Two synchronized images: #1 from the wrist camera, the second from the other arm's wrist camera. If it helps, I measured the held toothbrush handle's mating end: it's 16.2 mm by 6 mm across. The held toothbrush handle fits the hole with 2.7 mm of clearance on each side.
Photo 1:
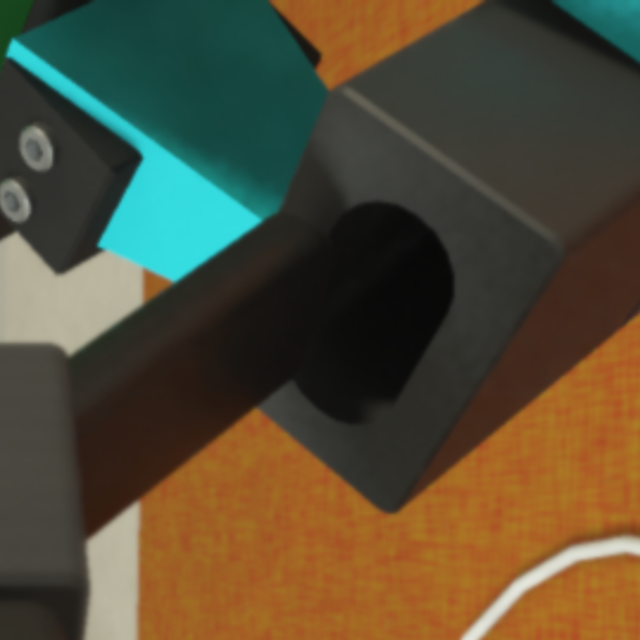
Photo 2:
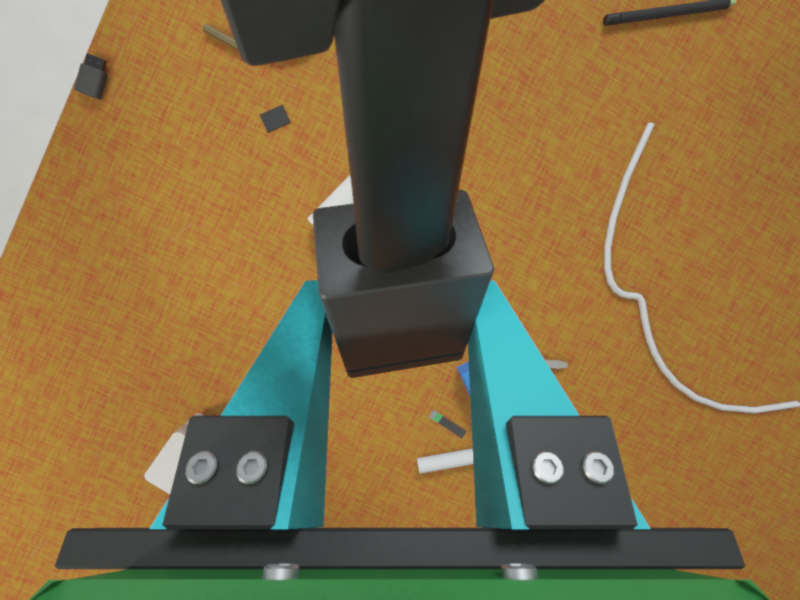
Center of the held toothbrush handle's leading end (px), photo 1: (308, 279)
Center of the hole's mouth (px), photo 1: (363, 319)
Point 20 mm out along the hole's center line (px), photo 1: (200, 434)
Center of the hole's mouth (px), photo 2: (399, 238)
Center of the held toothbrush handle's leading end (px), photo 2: (404, 260)
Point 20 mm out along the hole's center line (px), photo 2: (398, 150)
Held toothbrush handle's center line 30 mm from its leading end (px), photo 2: (410, 103)
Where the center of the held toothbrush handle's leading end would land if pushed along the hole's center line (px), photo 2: (404, 261)
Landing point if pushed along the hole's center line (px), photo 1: (311, 278)
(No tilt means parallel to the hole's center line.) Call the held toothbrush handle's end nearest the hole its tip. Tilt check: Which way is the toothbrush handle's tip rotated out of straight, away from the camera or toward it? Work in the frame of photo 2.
The tip is rotated 2.1° toward the camera.
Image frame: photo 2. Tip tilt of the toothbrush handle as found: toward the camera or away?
As found, the tip is tilted 2.1° toward the camera.
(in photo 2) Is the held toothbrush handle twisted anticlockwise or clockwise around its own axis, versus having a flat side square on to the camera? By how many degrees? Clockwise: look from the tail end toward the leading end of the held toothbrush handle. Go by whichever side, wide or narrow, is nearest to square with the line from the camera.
Anticlockwise, 22.7°
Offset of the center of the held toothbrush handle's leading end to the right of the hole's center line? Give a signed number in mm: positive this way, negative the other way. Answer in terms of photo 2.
0.9
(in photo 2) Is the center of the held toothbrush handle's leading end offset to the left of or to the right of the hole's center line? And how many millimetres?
Right, 0.9 mm
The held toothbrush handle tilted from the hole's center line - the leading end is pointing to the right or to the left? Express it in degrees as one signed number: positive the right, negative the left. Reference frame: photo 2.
-1.1
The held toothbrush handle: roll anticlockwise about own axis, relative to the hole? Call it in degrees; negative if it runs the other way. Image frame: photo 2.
10.7
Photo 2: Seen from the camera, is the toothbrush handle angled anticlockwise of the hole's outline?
Yes
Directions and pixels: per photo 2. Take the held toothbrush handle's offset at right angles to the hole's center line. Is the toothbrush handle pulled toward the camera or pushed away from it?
pulled
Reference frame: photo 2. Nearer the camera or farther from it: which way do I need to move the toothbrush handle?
Farther from it.
